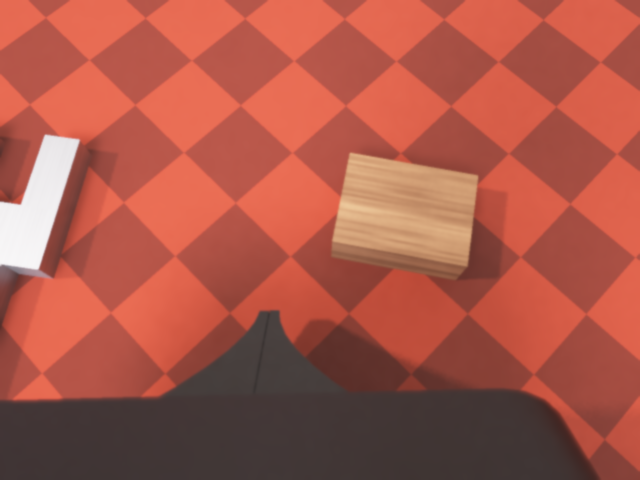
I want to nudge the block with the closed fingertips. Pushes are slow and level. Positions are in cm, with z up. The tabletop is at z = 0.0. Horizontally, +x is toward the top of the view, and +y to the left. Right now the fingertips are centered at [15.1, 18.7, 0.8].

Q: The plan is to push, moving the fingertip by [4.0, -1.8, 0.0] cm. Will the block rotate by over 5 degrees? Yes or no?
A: Yes
